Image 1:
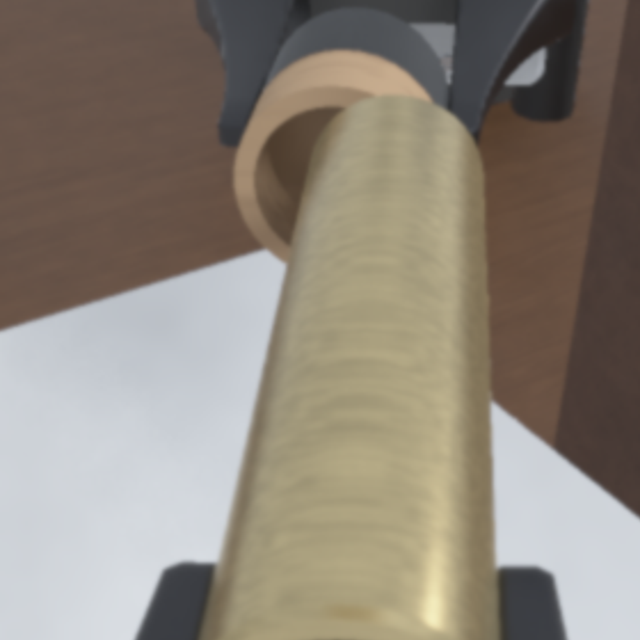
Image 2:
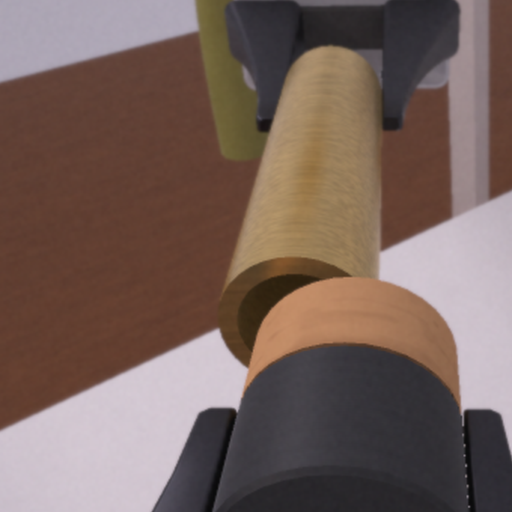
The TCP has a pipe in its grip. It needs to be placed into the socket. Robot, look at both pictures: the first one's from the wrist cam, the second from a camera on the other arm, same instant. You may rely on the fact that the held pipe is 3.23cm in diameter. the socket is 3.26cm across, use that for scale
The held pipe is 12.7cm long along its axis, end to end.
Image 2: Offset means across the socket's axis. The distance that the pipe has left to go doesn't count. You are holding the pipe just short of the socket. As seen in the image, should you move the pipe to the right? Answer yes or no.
Yes
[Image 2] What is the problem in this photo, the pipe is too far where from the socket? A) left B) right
A
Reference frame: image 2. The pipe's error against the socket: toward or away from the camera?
Toward
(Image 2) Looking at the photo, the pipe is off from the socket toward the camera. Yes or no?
Yes
